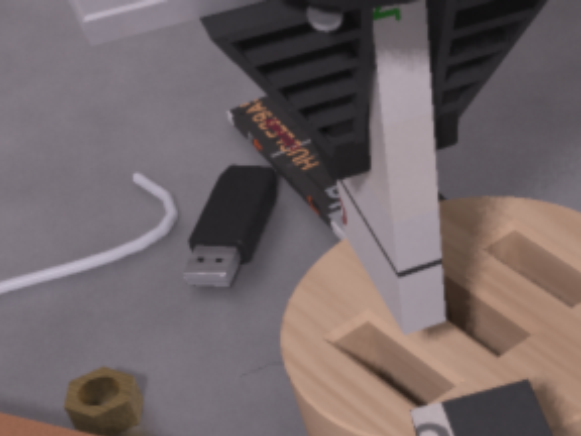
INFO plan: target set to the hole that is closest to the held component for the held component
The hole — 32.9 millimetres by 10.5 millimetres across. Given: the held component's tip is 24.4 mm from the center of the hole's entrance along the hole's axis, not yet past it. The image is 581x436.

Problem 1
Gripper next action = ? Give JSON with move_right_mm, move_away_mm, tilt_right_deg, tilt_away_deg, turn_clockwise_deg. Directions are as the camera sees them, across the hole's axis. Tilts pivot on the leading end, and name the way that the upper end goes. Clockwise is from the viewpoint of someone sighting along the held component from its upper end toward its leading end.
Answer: {"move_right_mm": -4.8, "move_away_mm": 2.0, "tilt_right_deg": -5, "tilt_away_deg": 9, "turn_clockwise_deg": -16}

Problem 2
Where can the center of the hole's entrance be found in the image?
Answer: (392, 358)

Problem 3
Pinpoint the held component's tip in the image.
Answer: (394, 277)

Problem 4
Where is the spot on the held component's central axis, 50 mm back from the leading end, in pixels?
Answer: (375, 95)

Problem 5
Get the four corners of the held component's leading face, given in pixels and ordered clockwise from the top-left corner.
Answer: (344, 235), (385, 222), (445, 321), (404, 335)

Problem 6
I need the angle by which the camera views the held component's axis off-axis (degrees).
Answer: 43.0°

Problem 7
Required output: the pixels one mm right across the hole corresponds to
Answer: 4.3

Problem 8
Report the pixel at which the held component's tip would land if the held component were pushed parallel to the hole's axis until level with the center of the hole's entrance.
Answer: (413, 359)

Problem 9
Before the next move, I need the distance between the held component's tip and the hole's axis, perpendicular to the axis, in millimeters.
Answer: 5.2 mm
